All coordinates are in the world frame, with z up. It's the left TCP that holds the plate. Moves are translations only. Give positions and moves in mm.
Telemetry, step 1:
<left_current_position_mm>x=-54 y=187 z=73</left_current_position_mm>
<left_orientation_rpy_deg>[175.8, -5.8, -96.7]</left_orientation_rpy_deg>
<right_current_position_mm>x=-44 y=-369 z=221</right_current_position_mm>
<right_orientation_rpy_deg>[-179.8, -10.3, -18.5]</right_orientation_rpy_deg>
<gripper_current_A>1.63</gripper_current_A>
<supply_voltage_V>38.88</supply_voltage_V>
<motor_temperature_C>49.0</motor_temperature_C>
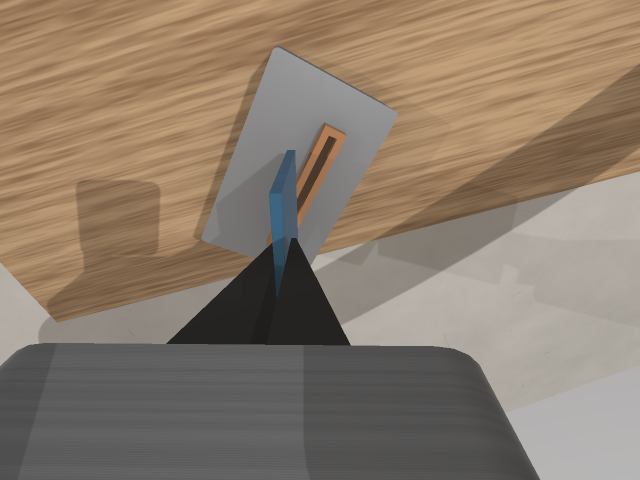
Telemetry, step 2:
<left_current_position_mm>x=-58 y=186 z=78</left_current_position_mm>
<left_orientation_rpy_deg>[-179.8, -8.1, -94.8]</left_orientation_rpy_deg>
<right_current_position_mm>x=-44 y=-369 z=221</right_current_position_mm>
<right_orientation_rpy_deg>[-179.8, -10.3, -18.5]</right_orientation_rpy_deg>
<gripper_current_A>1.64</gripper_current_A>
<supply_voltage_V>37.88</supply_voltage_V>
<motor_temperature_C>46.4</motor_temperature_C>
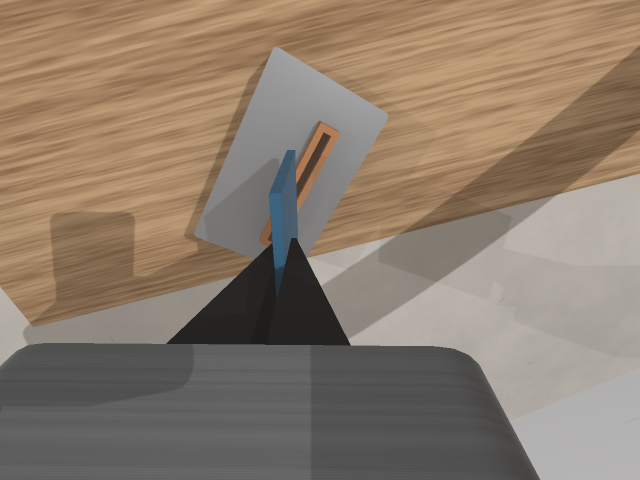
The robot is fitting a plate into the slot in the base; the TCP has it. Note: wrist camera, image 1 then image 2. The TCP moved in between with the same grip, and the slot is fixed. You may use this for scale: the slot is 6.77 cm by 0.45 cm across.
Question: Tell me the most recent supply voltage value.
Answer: 37.88 V
